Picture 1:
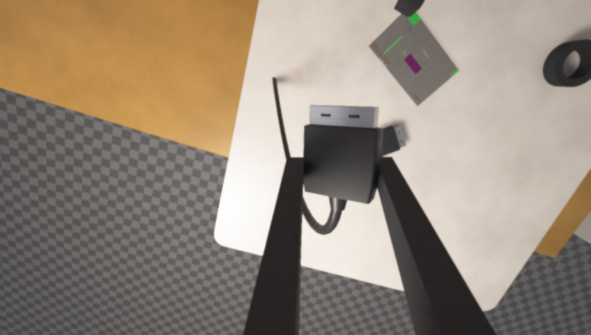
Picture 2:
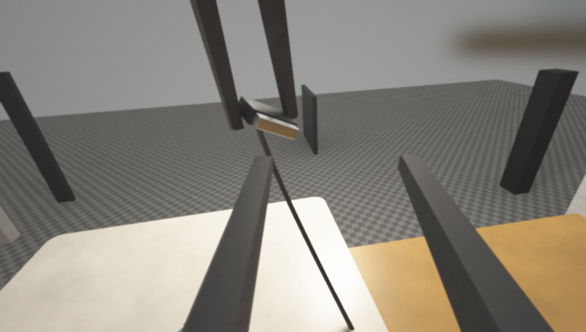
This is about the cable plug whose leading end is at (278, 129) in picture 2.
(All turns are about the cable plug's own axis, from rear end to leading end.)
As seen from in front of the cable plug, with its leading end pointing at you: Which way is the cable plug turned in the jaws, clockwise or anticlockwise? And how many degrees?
28 deg clockwise
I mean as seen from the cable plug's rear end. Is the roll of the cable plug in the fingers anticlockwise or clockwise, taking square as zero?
Anticlockwise
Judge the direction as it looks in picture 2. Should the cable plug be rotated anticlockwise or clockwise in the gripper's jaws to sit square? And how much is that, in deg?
28 deg anticlockwise
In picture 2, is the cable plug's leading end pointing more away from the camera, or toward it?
Toward
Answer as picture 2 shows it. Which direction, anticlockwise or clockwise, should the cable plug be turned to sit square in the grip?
Anticlockwise
